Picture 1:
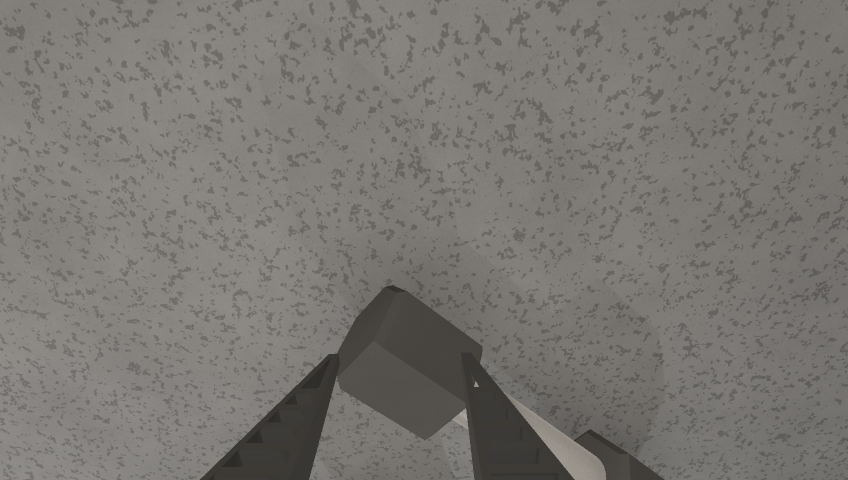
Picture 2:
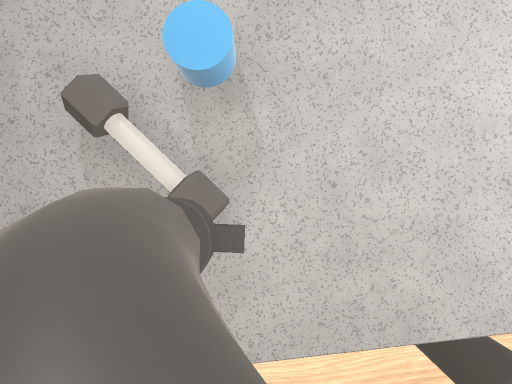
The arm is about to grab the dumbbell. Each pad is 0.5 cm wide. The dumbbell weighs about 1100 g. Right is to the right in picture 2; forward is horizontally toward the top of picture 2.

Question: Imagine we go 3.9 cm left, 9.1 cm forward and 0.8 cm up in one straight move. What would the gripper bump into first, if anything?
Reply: Nothing
